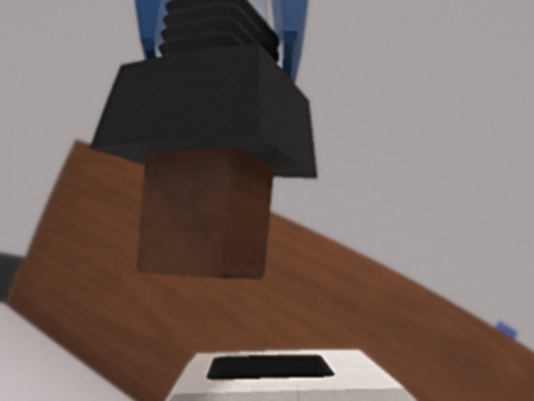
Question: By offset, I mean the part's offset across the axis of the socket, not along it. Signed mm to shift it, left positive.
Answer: -12.1 mm
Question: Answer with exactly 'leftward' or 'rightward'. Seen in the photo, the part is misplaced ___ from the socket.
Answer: leftward
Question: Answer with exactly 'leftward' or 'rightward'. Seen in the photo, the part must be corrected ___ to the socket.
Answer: rightward
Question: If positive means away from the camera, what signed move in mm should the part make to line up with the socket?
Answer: -9.0 mm
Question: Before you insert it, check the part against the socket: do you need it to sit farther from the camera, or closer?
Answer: Closer
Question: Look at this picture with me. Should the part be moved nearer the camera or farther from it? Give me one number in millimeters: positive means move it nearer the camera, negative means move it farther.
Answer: +9.0 mm
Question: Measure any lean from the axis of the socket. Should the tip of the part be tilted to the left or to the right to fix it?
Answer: The tip should be tilted to the right.
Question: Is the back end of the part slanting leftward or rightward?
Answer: It slants rightward.
